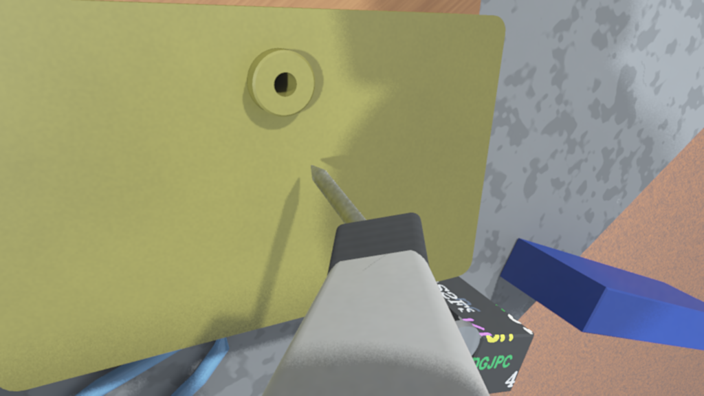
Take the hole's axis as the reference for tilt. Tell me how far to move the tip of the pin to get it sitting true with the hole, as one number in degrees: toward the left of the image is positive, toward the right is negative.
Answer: 4°

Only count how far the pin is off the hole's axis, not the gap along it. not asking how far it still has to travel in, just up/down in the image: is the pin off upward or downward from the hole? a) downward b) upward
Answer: a

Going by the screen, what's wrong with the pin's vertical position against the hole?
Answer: It's low

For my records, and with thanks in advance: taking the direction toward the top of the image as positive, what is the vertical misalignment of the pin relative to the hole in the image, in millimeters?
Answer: -15.6 mm

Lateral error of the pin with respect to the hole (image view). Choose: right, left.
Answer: Right

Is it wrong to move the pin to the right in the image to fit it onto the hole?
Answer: Yes

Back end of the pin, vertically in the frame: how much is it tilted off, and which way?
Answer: 7°, down

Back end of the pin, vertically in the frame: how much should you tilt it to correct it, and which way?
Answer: 7°, up

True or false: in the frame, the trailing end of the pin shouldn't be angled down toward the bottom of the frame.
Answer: True
